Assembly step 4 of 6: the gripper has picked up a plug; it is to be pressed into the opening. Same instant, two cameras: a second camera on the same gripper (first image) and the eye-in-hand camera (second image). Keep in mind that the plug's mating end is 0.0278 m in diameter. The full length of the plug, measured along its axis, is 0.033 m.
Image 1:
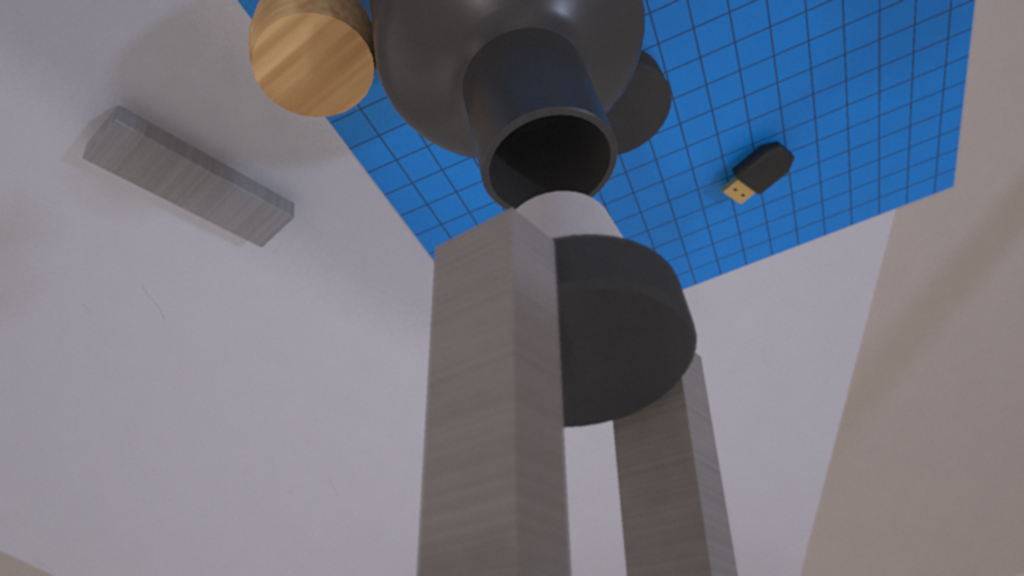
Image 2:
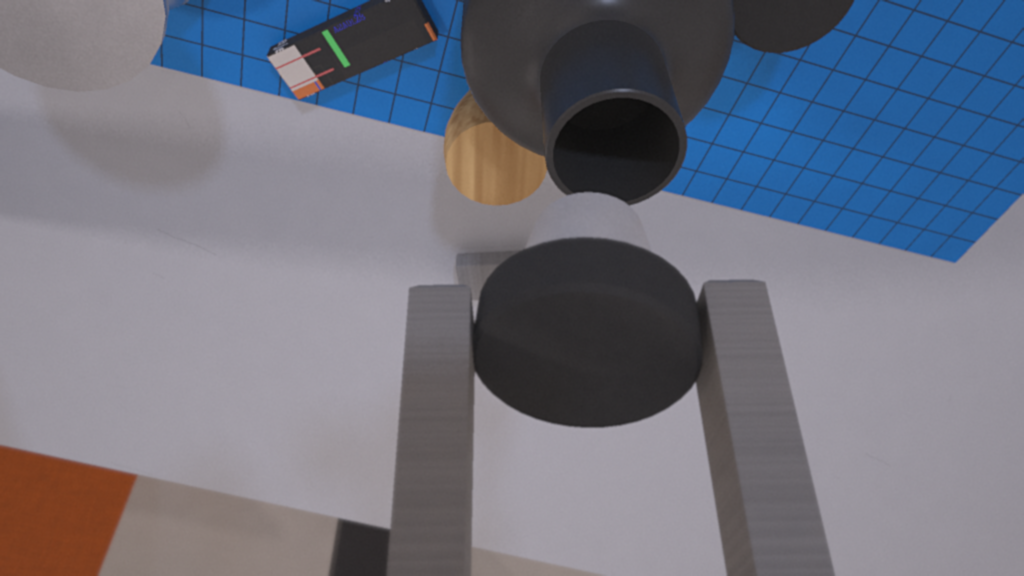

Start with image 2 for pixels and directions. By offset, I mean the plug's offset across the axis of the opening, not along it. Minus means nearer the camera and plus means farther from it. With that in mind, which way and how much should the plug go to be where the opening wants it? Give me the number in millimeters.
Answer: +2 mm
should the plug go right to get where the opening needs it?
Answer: yes
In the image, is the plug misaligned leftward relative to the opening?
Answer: Yes
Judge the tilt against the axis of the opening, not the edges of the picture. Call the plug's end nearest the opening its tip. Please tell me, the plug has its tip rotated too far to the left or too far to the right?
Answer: Too far to the right.
